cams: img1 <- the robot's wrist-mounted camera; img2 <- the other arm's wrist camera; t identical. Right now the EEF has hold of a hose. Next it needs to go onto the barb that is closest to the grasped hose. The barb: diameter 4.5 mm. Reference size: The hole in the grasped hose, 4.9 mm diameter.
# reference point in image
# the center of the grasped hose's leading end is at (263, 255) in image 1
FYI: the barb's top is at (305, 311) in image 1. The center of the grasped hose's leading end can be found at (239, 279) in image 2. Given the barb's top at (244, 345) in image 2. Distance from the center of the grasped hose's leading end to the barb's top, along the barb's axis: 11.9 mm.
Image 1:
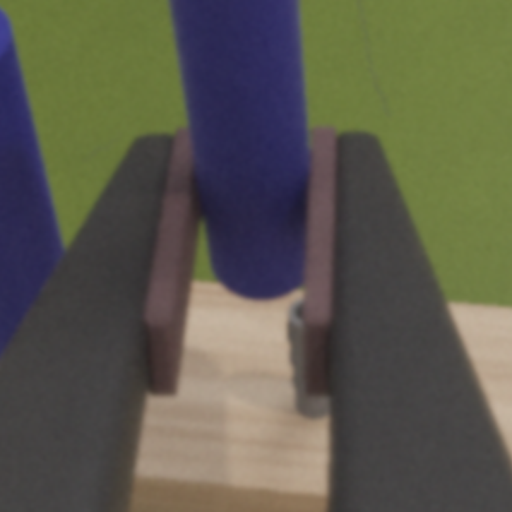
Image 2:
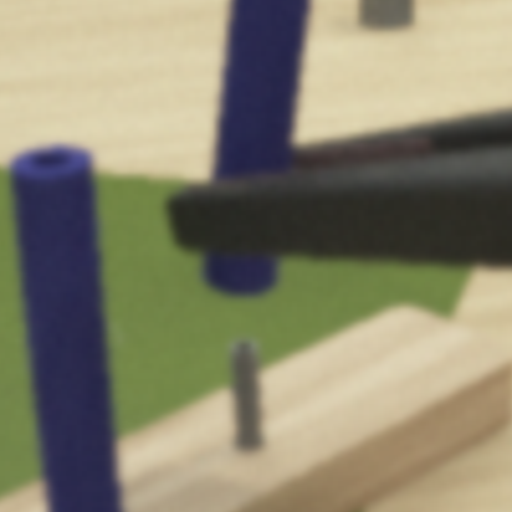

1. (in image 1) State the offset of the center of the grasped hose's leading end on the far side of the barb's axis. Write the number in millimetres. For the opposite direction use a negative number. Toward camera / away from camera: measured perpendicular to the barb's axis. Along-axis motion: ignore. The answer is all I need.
-2
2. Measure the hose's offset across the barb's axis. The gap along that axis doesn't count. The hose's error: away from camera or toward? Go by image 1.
Toward the camera.
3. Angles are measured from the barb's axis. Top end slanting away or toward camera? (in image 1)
toward
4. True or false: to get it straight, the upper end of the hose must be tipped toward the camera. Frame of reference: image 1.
False
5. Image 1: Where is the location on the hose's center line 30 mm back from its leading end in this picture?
(242, 70)
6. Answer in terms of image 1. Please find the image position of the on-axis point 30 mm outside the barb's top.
(281, 105)
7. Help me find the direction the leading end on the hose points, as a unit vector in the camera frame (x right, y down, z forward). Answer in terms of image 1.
[0.07, 0.62, 0.78]
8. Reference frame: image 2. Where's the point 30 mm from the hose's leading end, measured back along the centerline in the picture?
(262, 69)
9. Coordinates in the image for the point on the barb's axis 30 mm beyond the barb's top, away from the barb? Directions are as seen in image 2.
(235, 139)
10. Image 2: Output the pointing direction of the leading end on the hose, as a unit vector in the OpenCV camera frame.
[-0.19, 0.84, 0.51]
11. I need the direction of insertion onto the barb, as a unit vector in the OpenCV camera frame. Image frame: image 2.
[-0.04, 0.87, 0.48]
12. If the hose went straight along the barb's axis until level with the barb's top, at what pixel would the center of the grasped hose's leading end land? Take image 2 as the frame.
(243, 359)
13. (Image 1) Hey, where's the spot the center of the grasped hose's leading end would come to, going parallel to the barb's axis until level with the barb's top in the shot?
(273, 331)
